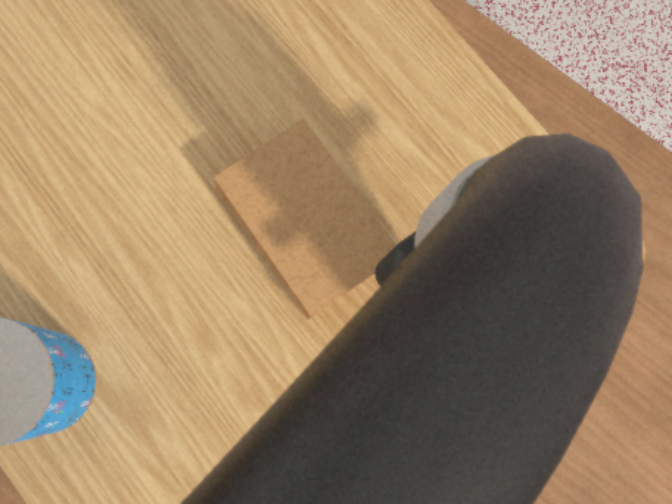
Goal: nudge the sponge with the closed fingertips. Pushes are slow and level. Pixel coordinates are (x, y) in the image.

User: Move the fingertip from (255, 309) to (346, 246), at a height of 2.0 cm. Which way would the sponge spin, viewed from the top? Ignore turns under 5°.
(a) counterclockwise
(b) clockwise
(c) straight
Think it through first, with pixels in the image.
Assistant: In the image, it goes mostly right.
The center of mass is at (305, 219).
The push's line passes below the center of mass.
Pushing right, below the center of mass, turns it counterclockwise.
Answer: a
